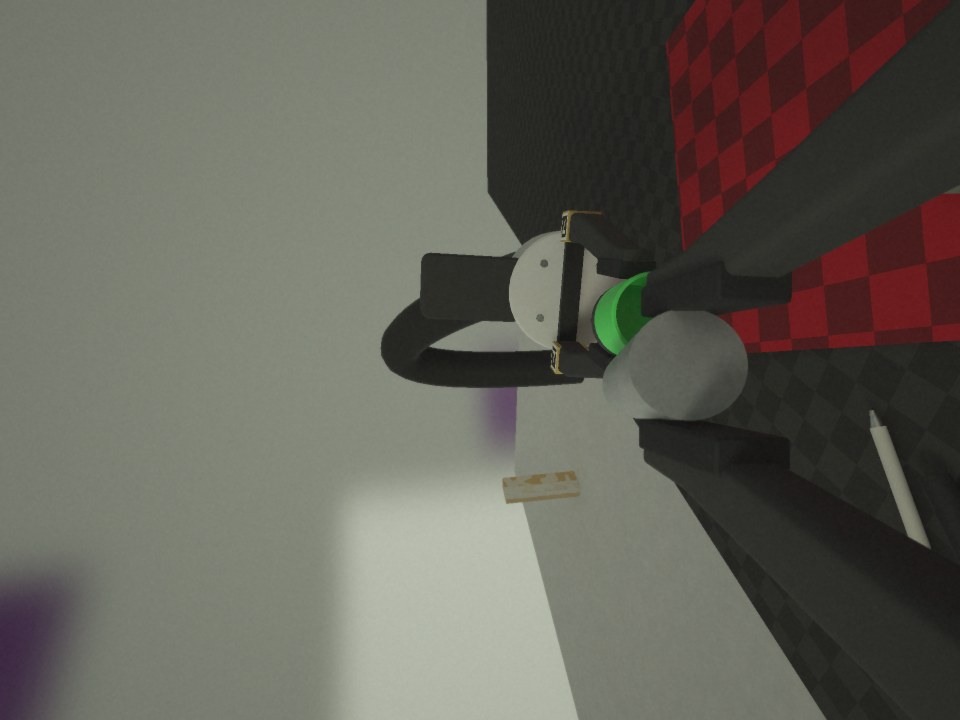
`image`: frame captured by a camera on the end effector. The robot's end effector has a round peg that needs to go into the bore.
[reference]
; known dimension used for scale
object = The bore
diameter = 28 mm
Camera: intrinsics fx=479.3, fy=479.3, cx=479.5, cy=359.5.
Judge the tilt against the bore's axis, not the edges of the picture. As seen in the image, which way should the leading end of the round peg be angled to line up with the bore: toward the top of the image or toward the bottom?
top

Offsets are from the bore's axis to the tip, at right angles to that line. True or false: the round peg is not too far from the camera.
True

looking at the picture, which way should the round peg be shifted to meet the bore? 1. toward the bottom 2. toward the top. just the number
2

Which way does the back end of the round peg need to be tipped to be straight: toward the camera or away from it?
The back end needs to be tipped away from the camera.

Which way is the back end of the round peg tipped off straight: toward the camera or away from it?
The back end is tipped toward the camera.
